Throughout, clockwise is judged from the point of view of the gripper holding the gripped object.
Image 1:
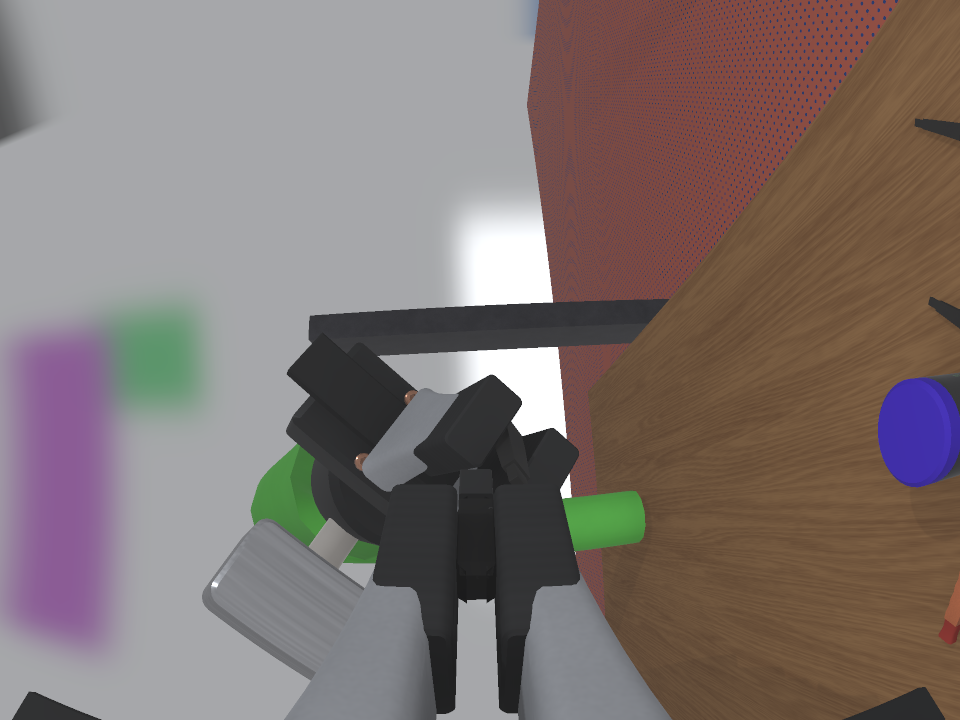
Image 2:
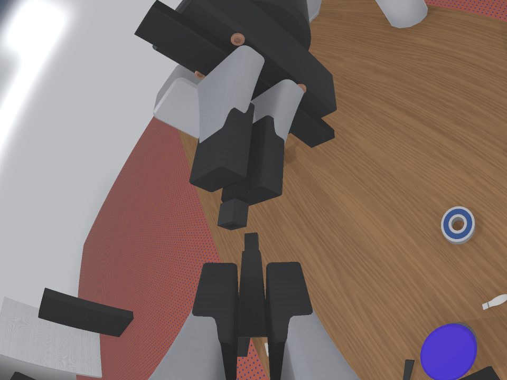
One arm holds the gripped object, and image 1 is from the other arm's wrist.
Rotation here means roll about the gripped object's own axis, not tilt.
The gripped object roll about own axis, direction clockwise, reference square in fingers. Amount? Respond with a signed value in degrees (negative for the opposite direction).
-12
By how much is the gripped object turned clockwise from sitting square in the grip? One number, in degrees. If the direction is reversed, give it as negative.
-12
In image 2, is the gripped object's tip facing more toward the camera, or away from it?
away
